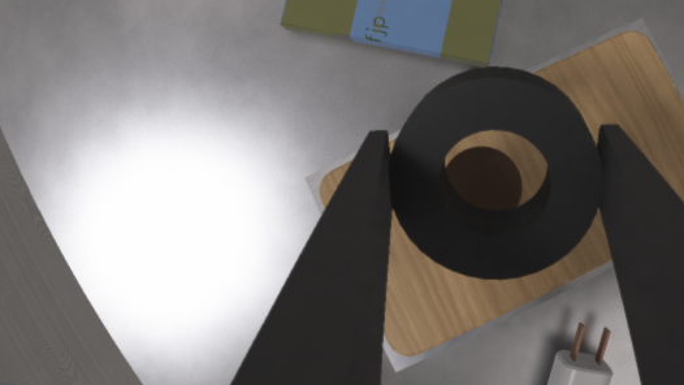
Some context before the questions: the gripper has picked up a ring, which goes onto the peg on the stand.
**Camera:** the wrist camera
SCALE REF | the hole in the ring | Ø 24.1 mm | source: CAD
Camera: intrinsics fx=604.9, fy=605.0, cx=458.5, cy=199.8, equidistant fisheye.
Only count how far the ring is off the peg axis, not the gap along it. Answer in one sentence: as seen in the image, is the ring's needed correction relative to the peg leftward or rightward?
Its needed correction is leftward.

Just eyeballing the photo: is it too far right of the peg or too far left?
It's too far right.

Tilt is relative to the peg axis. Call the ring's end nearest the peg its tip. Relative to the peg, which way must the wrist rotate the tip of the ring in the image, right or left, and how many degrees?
Left, 3 degrees

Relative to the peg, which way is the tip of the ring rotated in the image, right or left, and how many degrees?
Right, 3 degrees

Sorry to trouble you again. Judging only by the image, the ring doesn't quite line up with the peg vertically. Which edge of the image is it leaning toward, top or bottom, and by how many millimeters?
Top, 4 mm

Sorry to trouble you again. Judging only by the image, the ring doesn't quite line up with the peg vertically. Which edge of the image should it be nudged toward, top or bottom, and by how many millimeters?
Bottom, 4 mm

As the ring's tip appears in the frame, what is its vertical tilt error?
Tip tilted up

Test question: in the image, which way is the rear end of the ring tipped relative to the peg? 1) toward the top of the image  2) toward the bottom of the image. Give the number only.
2
